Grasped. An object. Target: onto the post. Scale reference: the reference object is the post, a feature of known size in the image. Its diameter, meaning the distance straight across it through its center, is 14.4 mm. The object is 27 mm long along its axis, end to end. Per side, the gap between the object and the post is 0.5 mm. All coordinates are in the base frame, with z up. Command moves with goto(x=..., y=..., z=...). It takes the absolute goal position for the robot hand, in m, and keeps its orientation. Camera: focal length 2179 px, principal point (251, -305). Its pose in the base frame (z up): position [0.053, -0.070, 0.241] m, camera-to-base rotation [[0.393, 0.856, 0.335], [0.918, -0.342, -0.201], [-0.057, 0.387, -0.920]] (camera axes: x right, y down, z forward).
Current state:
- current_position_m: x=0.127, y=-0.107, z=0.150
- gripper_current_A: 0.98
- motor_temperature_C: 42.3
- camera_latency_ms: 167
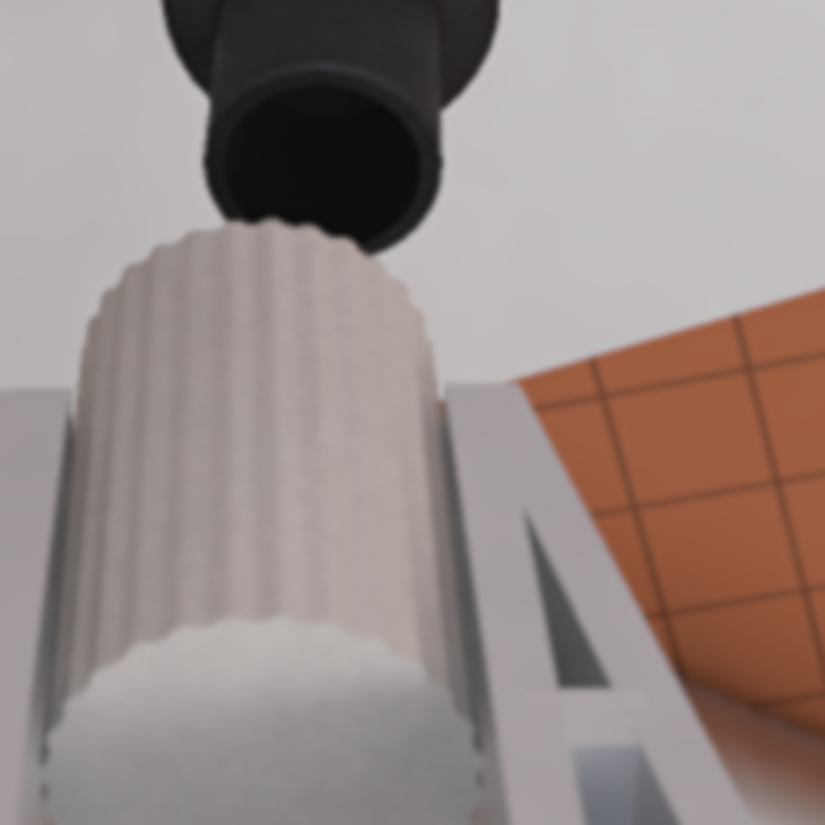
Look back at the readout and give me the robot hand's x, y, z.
x=0.127, y=-0.107, z=0.150
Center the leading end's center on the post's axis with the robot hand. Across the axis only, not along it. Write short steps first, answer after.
Now at x=0.127, y=-0.107, z=0.150
Move by x=-0.004, y=0.005, z=0.000
x: 0.127 - 0.004 = 0.123
y: -0.107 + 0.005 = -0.102
z: 0.150 + 0.000 = 0.150
=> goto(x=0.123, y=-0.102, z=0.150)
